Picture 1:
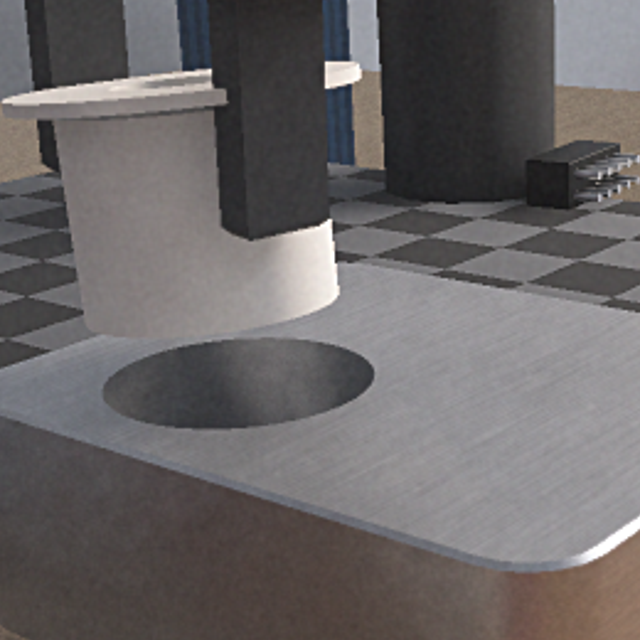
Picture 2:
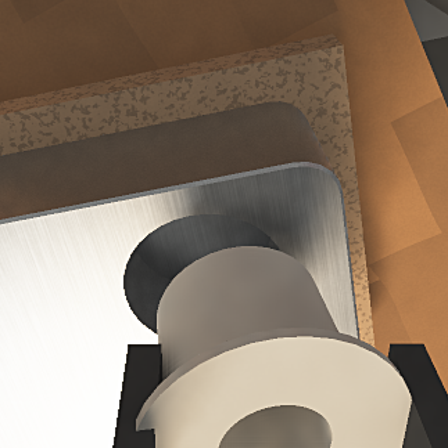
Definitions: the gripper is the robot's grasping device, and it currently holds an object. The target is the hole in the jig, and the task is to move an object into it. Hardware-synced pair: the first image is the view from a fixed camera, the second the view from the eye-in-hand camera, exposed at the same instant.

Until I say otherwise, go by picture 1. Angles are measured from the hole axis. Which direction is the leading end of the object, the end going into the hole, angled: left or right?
right

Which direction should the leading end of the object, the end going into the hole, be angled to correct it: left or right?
left

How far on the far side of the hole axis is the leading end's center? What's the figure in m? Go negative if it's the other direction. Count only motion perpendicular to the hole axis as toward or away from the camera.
0.0066

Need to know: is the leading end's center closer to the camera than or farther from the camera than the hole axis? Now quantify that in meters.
Farther, 0.0066 m

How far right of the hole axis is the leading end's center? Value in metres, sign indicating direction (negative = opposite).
-0.0030

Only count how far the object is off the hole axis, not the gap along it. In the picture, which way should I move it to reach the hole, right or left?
right

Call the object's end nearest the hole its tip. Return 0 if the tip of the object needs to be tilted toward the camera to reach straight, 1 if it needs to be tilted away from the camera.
1

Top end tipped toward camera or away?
away
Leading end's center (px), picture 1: (213, 306)
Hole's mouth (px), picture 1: (239, 379)
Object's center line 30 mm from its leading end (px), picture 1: (185, 105)
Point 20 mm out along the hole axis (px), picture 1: (229, 249)
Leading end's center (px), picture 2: (238, 314)
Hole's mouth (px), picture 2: (205, 283)
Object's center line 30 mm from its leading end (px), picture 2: (270, 430)
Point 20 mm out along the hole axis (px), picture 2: (210, 346)
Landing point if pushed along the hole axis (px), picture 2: (234, 286)
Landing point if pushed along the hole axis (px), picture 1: (218, 367)
